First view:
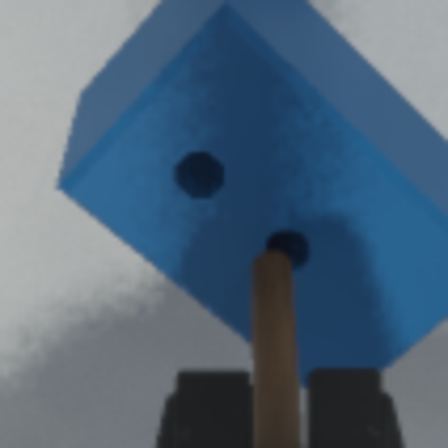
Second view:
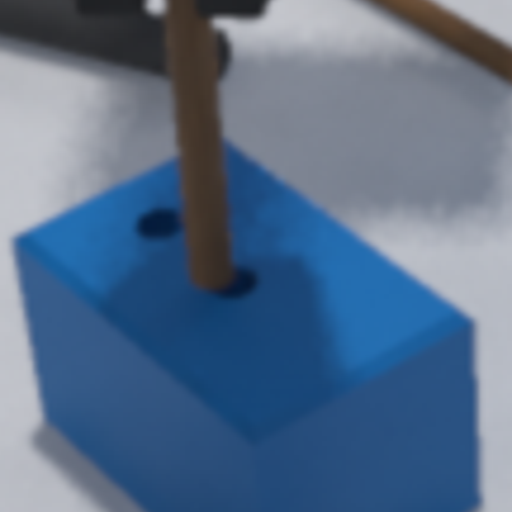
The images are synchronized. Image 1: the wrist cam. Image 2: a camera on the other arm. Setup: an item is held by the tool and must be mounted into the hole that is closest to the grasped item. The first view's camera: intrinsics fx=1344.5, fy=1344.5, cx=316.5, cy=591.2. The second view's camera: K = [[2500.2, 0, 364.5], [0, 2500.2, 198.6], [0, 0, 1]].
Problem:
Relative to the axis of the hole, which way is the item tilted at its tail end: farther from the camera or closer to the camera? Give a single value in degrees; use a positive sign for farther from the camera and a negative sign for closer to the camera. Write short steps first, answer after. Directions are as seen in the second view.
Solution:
If it were straight, the item would be seen about 52° from end-on
It's seen about 53° from end-on
Its tail end leans 53 - 52 = 1° farther from the camera, so its tip points closer to the camera
Answer: 1
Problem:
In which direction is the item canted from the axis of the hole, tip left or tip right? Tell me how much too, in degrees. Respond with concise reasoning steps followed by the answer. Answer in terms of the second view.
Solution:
Tip at [212, 280]
30 mm back along its center line: [189, 24]
If it were straight, that would be at [182, 29]
The difference has a component of 8.0 px right
At about 10.7 px/mm, that's 8.0 / 10.7 = 0.7 mm
Its tail end leans asin(0.7 / 30) = 1° that way, so its tip points left
Answer: 1° left
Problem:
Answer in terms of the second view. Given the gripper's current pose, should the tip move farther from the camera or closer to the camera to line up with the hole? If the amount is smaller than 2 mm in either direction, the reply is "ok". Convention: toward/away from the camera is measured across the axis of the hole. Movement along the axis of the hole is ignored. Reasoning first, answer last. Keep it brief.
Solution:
The second view: tip at [212, 280], hole at [232, 281]
The first view: tip at [271, 267], hole at [287, 251]
Let g be the gap along the axis, d the offset away from the second view's camera, and s the offset to the right in the second view
s ≈ -2.1 mm
In the second view it looks 0.4 mm out along the axis: 0.78 g + 0.62 d = 0.4
In the first view it looks 1.6 mm out along the axis: 0.48 g - 0.85 d - 0.2 s = 1.6
Solving: g = 1.1 mm, d = -0.8 mm
Answer: ok
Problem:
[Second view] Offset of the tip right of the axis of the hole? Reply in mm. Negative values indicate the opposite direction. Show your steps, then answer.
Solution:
Tip at [212, 280], hole at [232, 281]
Gap along the axis ≈ 1.1 mm
Pushed straight in, it lands at [213, 289]
Its miss has a component of 20.3 px left
Scale that way ≈ 9.91 px/mm
Offset = 20.3 / 9.91 = 2.0 mm
Answer: -2.0
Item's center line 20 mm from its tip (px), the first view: [275, 360]
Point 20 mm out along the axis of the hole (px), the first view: [289, 349]
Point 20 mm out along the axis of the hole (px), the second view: [214, 120]
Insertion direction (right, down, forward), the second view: [0.06, 0.80, 0.60]
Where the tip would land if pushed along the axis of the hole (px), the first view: [271, 262]
